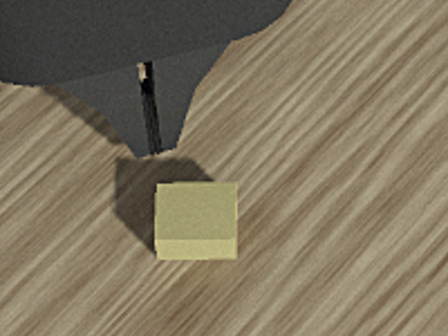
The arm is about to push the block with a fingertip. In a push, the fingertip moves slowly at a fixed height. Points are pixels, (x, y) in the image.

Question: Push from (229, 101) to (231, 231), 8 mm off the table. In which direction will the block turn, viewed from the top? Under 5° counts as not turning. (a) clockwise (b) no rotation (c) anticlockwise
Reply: a
